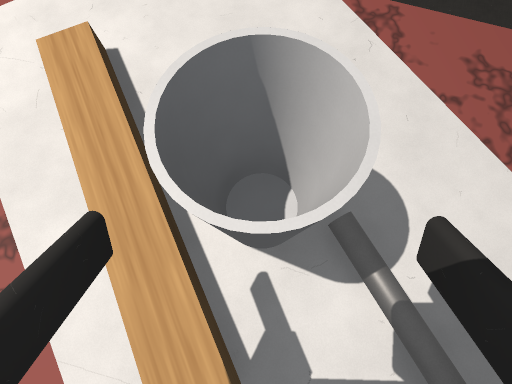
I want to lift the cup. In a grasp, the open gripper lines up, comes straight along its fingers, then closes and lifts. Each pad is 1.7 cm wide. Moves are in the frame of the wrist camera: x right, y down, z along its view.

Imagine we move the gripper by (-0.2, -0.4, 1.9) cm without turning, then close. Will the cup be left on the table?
Yes.
